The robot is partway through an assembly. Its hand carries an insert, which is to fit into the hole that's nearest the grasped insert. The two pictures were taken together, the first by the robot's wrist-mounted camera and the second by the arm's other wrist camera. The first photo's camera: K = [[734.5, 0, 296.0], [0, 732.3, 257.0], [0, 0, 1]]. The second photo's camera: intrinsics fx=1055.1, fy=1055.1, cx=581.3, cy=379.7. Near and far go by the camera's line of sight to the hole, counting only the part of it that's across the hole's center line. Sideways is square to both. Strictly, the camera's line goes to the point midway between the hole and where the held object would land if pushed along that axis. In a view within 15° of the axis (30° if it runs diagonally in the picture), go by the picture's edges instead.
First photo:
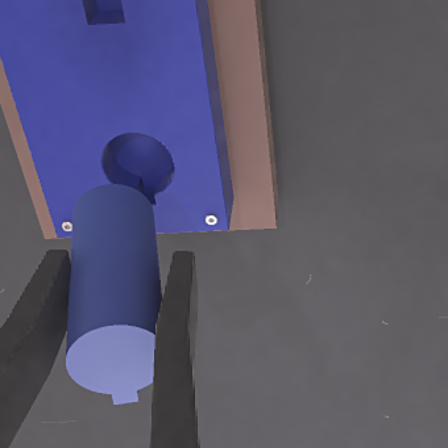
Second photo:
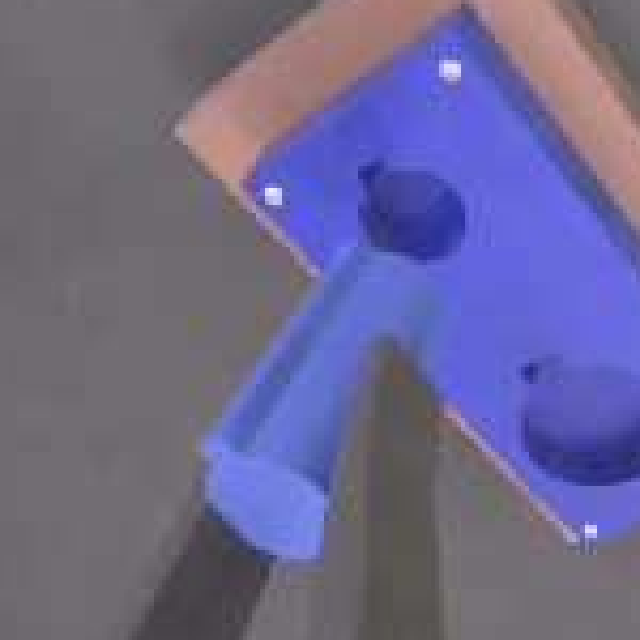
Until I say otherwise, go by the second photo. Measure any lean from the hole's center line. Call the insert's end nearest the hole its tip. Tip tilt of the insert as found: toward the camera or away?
As found, the tip is tilted 8° toward the camera.

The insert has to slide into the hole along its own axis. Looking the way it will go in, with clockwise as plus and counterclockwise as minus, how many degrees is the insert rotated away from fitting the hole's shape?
+4°

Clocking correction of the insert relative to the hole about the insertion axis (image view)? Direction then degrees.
CCW 4 deg

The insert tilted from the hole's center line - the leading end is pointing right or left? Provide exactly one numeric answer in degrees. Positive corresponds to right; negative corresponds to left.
10

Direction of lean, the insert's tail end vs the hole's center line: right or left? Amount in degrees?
10 degrees left

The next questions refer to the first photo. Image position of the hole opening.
(137, 165)

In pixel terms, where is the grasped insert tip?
(113, 217)

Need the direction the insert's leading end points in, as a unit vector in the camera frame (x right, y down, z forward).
[-0.20, -0.62, 0.75]

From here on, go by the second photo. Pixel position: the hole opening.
(413, 219)

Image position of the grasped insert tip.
(397, 301)

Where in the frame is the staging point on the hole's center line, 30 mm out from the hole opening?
(392, 288)

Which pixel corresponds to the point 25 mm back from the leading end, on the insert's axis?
(351, 378)

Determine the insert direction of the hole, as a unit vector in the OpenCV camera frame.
[0.01, -0.60, 0.80]

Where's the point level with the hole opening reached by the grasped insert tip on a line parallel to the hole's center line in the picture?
(419, 222)

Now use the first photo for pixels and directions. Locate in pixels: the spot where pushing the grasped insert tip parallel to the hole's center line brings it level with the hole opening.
(134, 161)

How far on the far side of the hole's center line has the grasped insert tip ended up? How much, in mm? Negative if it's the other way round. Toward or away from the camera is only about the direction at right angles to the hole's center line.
-1
